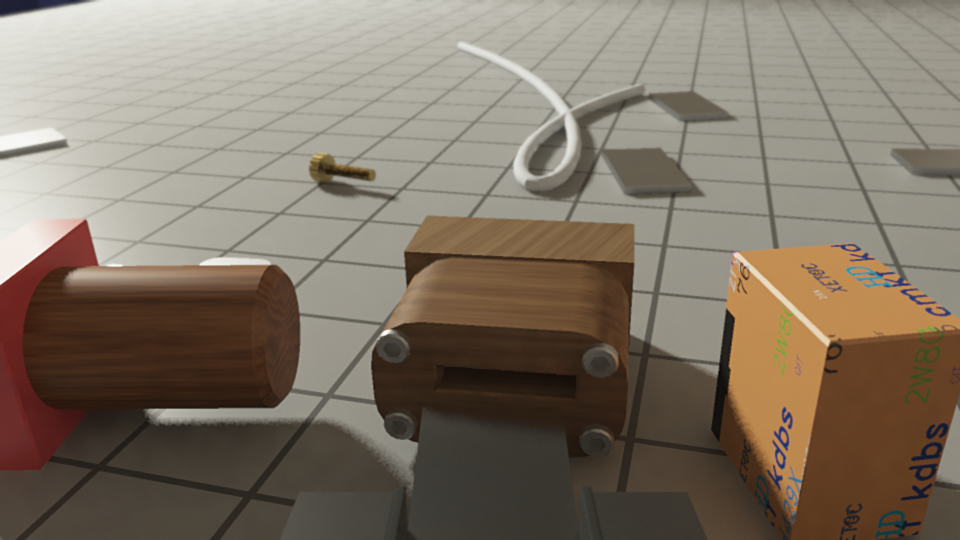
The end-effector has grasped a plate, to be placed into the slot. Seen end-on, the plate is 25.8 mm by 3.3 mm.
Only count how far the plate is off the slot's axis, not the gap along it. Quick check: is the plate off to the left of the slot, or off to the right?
It's off to the left.
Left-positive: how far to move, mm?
-0.9 mm
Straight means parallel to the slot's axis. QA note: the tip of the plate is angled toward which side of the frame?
Left
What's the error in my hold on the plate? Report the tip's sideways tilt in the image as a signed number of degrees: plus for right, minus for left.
-9°
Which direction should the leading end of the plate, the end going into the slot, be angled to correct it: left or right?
right
